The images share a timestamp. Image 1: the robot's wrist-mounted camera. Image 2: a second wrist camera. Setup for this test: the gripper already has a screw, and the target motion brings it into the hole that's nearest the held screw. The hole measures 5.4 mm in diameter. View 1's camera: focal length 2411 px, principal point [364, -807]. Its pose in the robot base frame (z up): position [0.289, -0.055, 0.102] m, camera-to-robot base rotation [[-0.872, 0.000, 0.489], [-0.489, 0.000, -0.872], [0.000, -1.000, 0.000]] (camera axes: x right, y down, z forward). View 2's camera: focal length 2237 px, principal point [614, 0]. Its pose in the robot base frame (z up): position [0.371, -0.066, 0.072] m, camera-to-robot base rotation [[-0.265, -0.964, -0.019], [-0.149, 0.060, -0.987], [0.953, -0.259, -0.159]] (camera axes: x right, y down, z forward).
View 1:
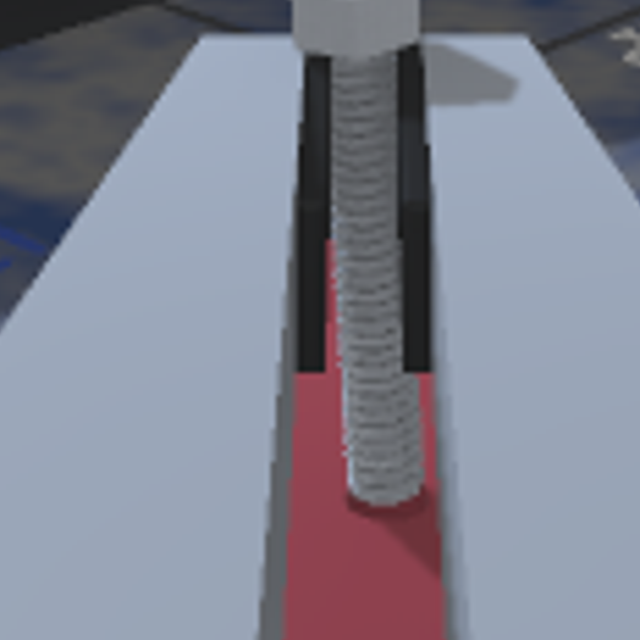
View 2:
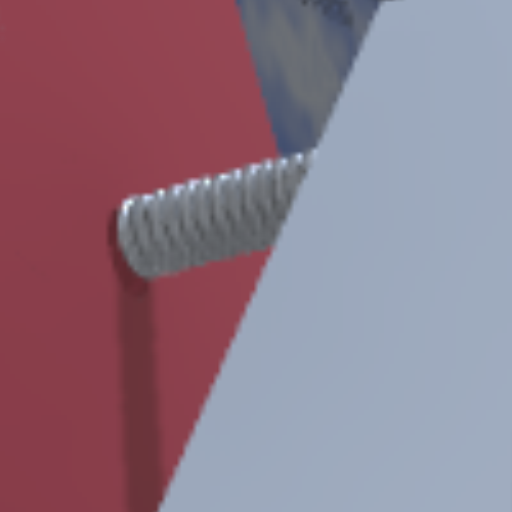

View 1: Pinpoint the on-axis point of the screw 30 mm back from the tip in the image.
[357, 23]
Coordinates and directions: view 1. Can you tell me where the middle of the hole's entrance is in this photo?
[387, 497]
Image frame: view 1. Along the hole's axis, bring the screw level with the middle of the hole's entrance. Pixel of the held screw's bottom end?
[386, 488]
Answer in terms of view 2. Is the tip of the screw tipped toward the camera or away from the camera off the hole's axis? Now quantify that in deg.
Away, 6.4°
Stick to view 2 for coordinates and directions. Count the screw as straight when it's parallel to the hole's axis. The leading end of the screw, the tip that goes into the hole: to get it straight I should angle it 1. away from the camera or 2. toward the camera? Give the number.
2
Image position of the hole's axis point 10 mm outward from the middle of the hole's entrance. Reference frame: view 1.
[387, 337]
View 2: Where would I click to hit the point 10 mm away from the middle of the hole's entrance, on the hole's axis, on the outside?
[290, 210]
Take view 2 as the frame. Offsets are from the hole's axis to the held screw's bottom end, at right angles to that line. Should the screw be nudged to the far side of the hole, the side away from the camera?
No
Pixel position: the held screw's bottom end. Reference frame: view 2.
[138, 238]
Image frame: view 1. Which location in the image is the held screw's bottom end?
[386, 482]
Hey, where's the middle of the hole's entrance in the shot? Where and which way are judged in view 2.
[129, 253]
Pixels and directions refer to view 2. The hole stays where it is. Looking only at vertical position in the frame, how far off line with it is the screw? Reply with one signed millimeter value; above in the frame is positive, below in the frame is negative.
+0.7 mm
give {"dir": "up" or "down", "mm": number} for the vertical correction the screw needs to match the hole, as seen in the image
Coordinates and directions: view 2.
{"dir": "down", "mm": 0.7}
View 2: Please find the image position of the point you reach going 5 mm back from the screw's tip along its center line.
[214, 218]
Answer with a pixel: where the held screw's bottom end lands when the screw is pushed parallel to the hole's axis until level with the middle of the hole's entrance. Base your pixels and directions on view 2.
[132, 240]
